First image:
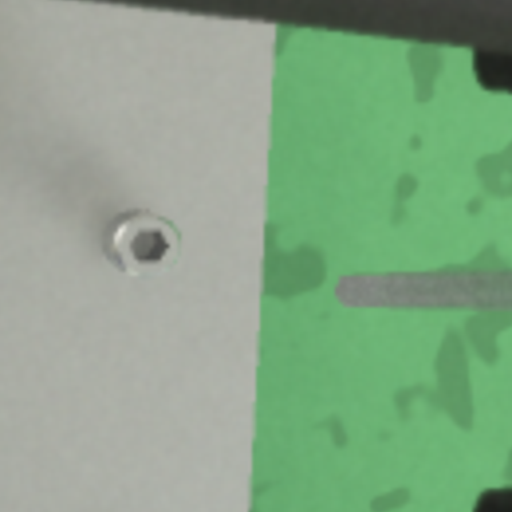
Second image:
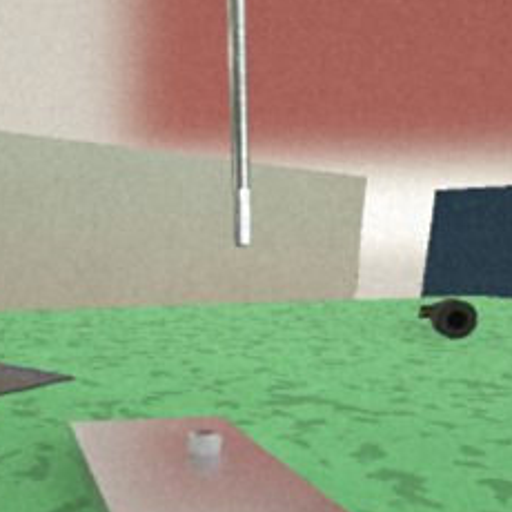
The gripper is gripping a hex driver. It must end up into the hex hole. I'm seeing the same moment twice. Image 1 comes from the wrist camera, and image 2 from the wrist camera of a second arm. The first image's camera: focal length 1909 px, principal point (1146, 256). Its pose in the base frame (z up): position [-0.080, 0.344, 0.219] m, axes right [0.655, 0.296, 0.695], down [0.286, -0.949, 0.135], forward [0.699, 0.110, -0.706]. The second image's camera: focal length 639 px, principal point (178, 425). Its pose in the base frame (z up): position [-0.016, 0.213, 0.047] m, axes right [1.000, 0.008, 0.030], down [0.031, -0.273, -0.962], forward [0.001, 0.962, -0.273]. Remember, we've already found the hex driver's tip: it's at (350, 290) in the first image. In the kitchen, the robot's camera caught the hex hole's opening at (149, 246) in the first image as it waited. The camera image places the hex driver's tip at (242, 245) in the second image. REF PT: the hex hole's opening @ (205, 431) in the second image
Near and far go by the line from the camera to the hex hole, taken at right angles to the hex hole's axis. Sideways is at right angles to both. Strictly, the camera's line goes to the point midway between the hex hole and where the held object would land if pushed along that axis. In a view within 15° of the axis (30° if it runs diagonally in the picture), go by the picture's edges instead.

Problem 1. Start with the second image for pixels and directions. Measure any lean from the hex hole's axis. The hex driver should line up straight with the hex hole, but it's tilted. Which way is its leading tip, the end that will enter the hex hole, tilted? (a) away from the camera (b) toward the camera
b
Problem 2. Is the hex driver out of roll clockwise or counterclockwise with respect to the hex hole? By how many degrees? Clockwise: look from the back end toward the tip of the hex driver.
Hard to tell from this view: somewhere between 10° clockwise and 19° counterclockwise. I'd look again from closer, or from another side.
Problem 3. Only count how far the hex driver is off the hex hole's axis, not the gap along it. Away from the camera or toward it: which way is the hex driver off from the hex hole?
away
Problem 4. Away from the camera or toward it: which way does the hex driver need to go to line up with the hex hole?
toward
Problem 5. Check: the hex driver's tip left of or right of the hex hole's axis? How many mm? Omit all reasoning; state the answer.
right, 5.4 mm
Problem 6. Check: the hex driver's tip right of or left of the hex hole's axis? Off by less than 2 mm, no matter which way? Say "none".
right
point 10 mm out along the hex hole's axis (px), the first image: (182, 259)
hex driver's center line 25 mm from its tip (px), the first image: (466, 289)
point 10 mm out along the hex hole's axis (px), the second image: (207, 383)
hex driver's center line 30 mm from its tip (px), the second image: (238, 77)
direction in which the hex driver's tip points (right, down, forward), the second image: [0.04, 0.99, 0.14]
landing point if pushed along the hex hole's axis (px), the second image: (232, 429)
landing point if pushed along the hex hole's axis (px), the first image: (212, 239)
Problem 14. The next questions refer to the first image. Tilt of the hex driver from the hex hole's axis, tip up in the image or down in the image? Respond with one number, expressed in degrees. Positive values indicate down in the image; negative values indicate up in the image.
7
